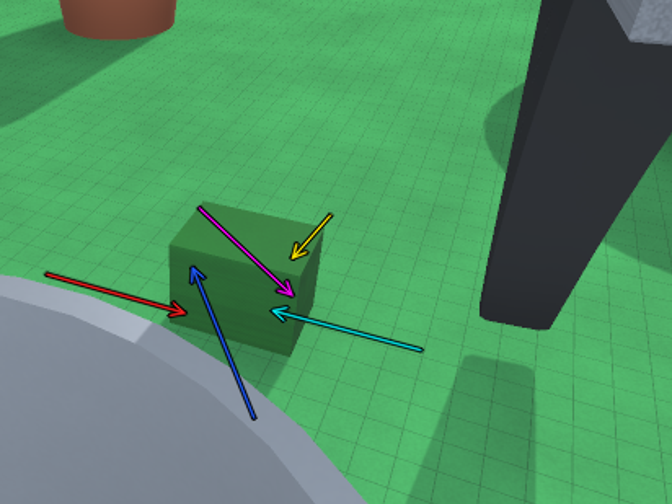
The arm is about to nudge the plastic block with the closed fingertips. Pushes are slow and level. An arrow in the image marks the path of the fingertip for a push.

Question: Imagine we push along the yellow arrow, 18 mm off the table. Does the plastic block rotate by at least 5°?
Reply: Yes.
